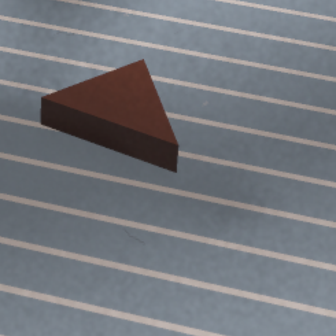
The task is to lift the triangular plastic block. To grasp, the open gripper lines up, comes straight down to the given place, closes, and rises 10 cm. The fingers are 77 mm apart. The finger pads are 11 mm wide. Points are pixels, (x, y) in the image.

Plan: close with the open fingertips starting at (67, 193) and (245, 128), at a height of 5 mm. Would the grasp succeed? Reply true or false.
true
